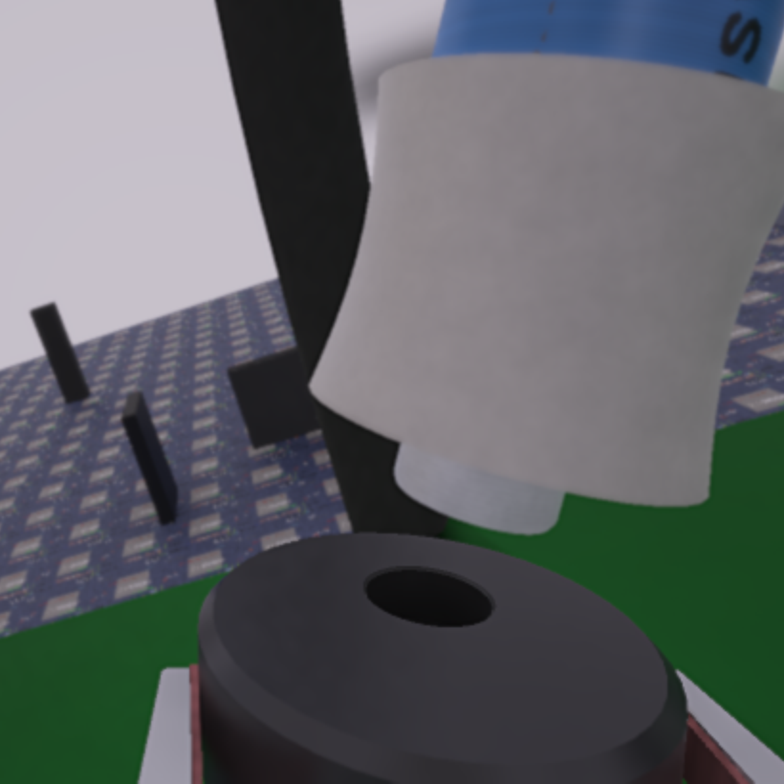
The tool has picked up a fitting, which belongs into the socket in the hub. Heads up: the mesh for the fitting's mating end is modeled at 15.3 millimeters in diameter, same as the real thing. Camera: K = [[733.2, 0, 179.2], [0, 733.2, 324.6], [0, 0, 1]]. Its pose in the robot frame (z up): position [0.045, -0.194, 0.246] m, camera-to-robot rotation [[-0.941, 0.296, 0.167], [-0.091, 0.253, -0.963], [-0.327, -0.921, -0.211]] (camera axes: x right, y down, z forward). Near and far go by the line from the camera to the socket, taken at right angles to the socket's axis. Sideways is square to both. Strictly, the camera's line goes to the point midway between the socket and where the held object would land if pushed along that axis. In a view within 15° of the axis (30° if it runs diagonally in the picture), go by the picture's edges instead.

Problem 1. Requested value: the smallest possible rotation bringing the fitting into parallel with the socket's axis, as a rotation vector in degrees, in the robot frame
[0, 11, 2]

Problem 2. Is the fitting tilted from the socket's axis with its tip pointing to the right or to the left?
left

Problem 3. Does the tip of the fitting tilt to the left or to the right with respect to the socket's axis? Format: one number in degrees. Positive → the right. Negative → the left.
-11

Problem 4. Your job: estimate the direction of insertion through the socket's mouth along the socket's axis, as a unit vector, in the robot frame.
[0.31, 0.13, -0.94]

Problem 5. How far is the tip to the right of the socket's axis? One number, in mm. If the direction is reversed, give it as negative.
4

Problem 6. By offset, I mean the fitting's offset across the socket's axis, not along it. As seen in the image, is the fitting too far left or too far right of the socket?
Too far right

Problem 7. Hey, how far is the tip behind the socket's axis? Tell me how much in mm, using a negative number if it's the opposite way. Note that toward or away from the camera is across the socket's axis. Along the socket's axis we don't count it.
-22

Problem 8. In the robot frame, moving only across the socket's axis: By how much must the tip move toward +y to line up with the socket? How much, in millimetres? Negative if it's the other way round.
-22

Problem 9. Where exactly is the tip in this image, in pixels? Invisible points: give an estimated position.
(470, 499)

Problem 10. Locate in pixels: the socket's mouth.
(427, 593)

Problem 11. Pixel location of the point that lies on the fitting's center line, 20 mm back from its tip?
(523, 304)

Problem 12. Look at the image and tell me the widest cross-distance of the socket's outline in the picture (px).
127

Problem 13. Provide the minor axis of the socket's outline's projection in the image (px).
54

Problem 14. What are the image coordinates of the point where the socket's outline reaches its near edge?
(424, 623)

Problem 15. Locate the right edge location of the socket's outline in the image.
(492, 604)

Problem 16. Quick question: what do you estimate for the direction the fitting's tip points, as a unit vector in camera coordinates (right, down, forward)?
[-0.19, 0.97, 0.15]

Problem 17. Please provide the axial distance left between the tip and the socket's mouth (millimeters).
21

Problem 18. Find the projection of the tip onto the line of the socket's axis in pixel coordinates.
(434, 439)

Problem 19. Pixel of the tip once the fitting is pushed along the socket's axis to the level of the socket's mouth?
(460, 695)
